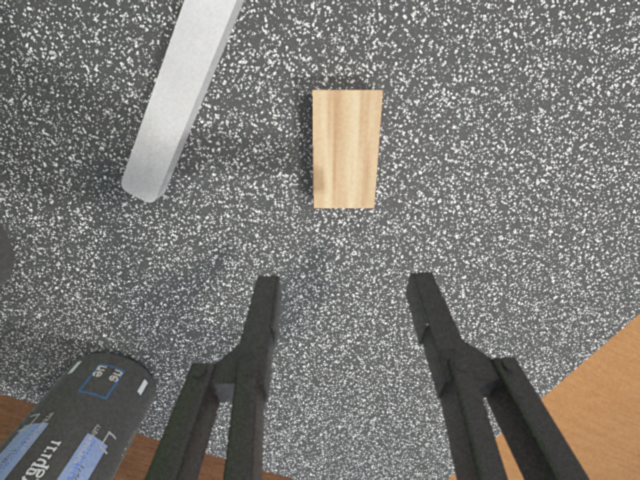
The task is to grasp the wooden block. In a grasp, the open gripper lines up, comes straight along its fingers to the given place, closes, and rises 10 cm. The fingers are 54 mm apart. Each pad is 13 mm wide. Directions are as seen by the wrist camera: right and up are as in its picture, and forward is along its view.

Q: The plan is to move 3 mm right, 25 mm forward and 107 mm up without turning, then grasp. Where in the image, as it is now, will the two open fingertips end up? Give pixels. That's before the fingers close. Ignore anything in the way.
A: (293, 67) and (400, 64)

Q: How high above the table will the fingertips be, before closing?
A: 23 mm

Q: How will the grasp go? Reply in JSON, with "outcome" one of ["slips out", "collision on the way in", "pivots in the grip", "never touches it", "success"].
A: {"outcome": "never touches it"}
